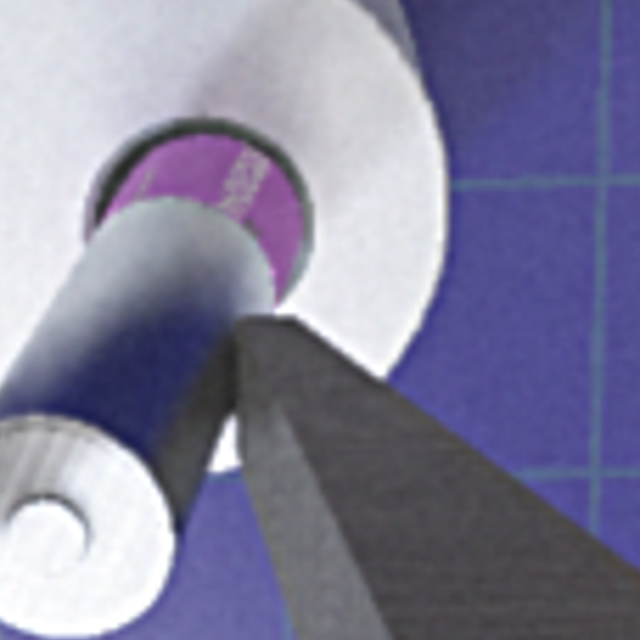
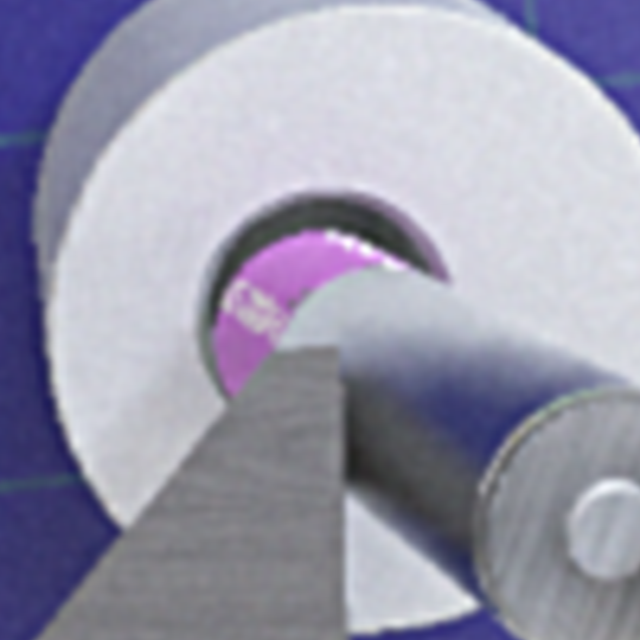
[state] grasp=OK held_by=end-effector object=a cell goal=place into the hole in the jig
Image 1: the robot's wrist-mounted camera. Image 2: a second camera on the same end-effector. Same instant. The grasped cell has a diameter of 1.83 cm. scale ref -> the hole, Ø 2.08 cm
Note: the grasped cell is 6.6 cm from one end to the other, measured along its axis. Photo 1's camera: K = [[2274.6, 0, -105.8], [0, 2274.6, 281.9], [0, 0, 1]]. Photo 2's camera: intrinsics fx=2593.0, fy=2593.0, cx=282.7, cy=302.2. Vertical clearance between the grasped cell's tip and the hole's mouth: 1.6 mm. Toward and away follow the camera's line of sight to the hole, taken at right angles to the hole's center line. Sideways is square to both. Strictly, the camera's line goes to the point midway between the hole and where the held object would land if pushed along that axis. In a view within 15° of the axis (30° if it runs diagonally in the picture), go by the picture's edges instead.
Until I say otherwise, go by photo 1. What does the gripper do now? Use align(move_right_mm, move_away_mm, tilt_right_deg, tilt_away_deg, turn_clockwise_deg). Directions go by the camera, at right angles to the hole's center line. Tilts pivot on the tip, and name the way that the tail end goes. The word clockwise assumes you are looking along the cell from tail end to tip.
align(-1.2, 1.3, 10, -3, 0)
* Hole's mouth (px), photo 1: (197, 228)
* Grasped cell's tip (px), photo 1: (210, 222)
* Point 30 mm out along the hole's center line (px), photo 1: (191, 334)
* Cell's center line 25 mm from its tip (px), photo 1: (159, 320)
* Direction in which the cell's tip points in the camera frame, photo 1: [0.30, -0.37, 0.88]
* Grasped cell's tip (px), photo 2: (314, 335)
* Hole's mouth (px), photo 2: (325, 316)
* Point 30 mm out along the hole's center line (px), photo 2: (376, 413)
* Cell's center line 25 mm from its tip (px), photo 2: (406, 395)
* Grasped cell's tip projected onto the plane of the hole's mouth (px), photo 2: (311, 330)
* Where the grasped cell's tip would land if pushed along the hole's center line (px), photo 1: (210, 217)

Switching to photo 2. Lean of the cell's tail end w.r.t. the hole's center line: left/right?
Right
